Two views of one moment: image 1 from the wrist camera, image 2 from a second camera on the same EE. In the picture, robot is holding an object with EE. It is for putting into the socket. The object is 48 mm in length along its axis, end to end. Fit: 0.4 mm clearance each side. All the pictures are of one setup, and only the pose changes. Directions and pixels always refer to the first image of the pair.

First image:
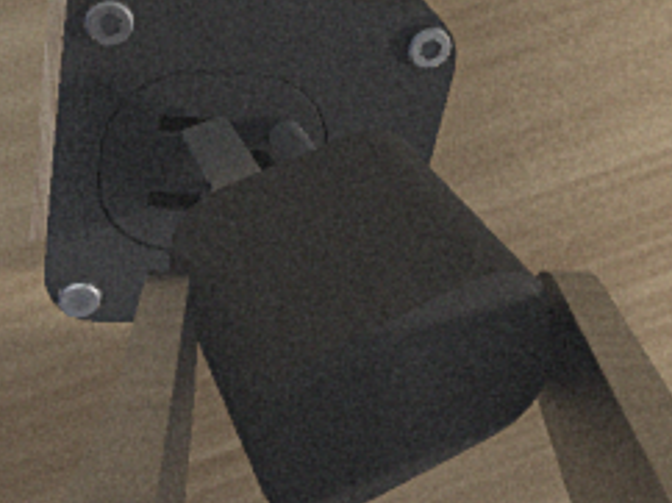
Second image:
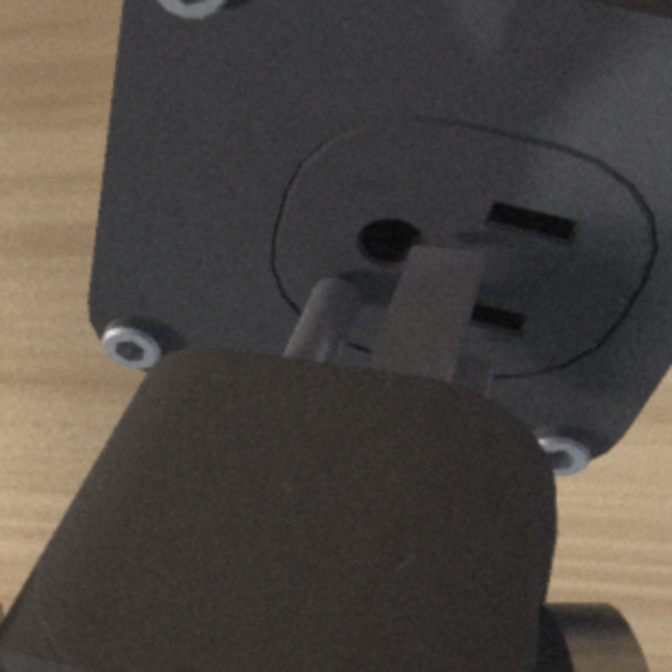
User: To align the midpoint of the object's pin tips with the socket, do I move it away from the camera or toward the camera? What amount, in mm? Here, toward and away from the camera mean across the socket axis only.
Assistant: away, 3.0 mm
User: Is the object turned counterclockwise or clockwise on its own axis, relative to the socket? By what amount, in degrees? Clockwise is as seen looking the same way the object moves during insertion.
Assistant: counterclockwise, 21 degrees
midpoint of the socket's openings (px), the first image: [214, 166]

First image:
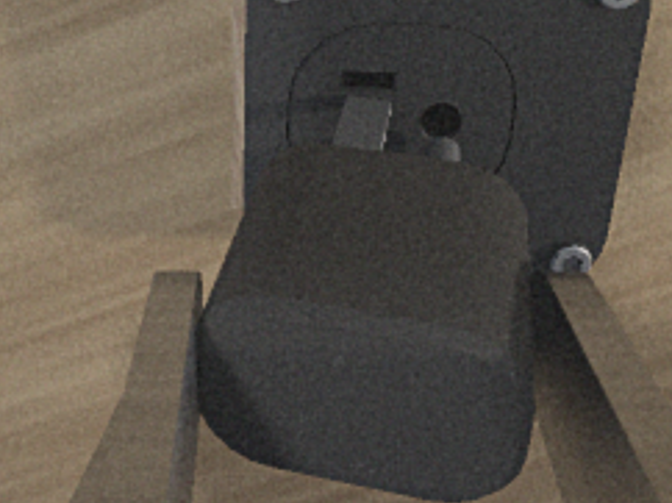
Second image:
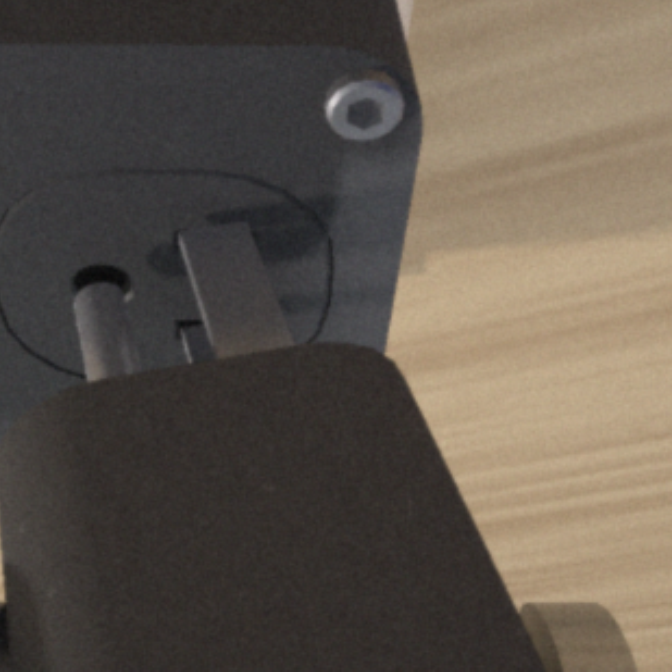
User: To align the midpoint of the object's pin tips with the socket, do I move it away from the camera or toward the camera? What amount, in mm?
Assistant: toward, 2.3 mm
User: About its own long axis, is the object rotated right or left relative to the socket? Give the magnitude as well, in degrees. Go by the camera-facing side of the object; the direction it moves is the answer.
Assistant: 0 degrees
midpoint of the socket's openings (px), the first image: [400, 121]

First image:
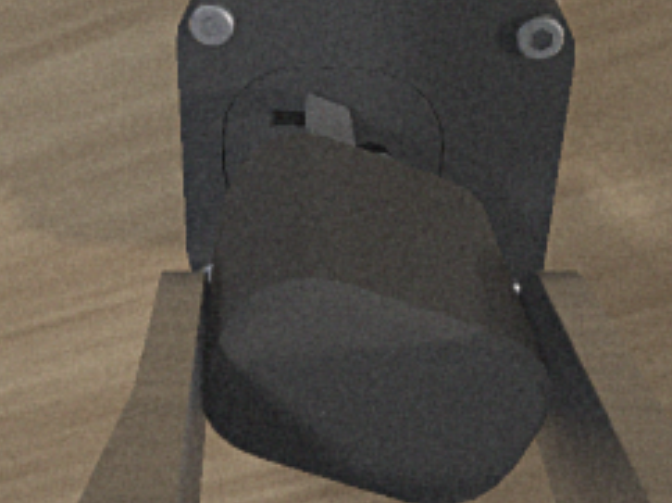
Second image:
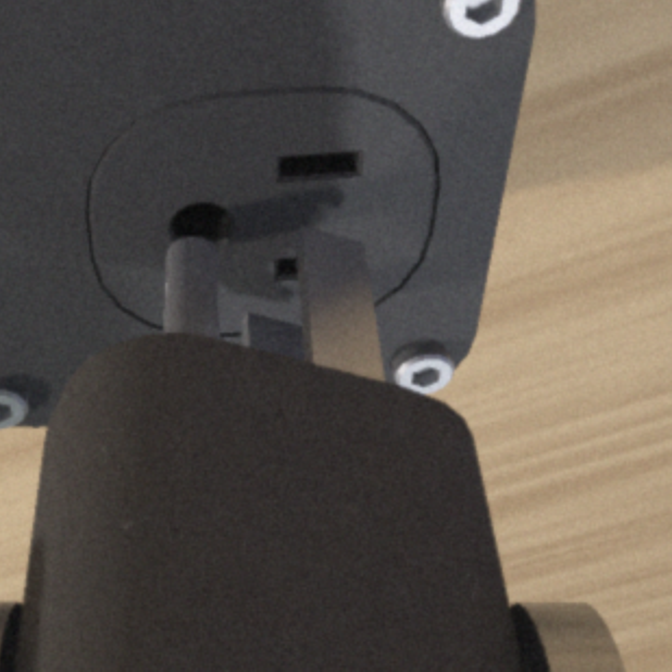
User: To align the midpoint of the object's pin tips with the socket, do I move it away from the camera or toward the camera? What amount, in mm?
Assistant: away, 3.1 mm
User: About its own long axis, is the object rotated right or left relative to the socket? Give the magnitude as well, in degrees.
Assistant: right, 22 degrees
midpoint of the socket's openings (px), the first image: [331, 158]

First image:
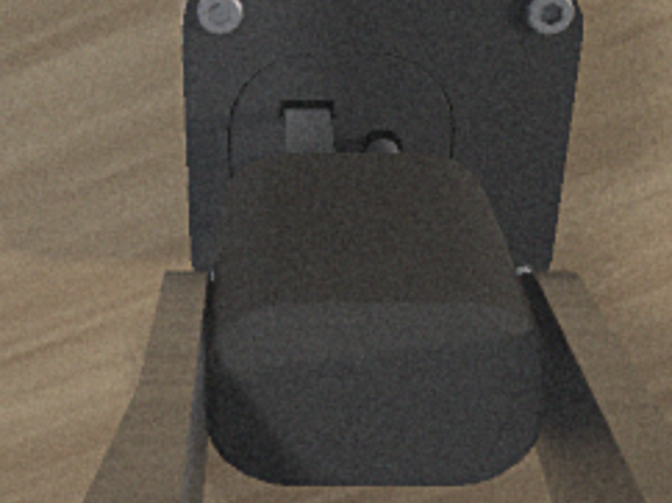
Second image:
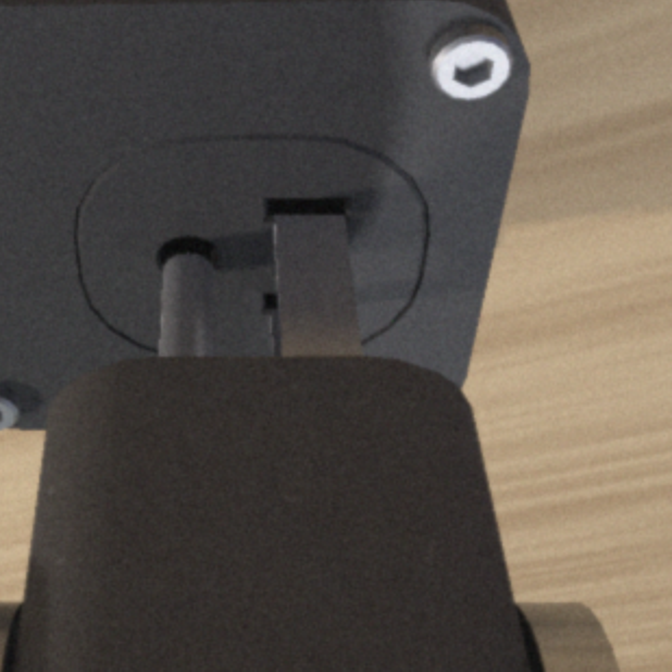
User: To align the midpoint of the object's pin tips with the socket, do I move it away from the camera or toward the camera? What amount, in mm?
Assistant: 0.0 mm
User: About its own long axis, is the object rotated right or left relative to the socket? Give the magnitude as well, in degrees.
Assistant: 0 degrees
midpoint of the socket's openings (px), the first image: [340, 147]

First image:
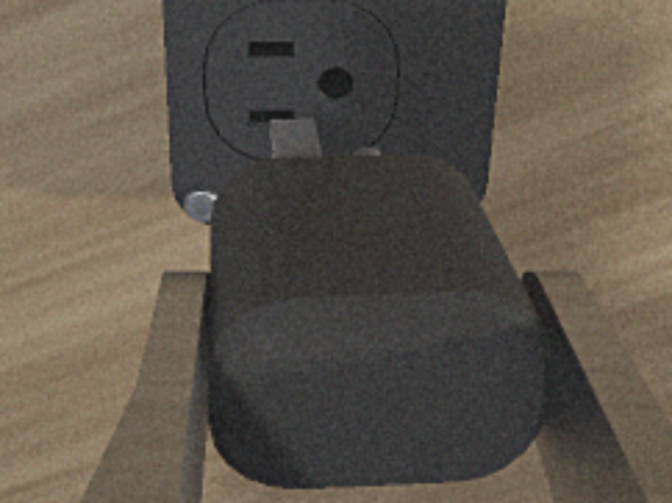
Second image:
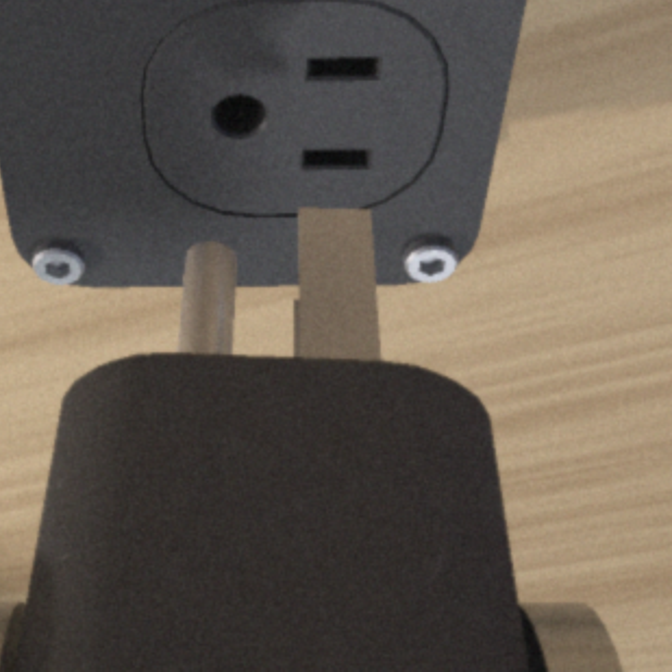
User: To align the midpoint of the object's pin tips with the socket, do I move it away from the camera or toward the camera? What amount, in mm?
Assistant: toward, 1.7 mm
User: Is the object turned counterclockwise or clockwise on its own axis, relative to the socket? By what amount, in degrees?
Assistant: 0 degrees
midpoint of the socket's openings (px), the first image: [300, 84]

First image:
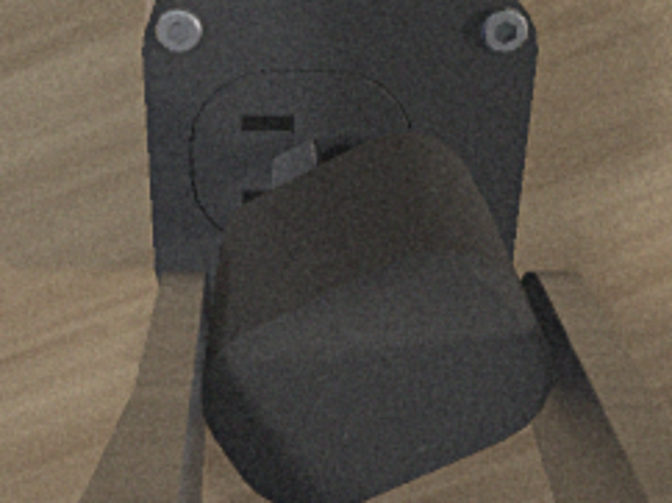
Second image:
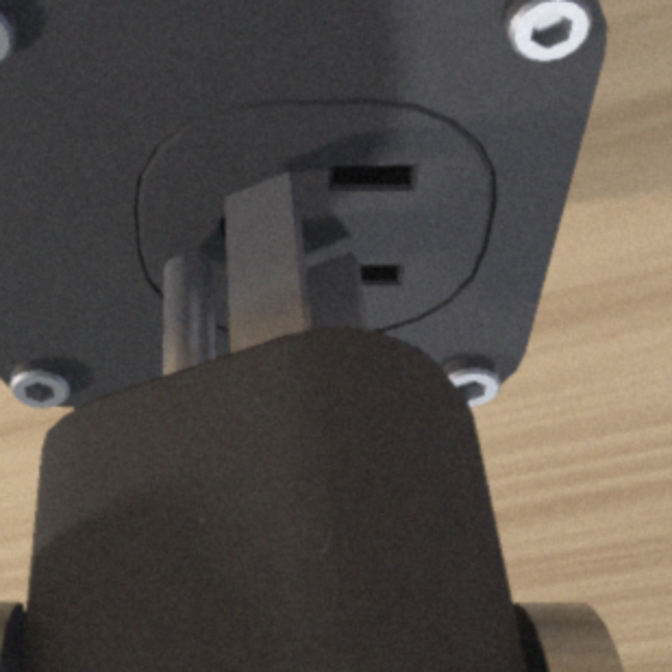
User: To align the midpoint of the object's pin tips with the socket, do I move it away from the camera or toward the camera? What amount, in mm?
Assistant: toward, 0.8 mm
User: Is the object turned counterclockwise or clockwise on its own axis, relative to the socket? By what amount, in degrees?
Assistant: counterclockwise, 29 degrees
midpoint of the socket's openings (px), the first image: [301, 162]
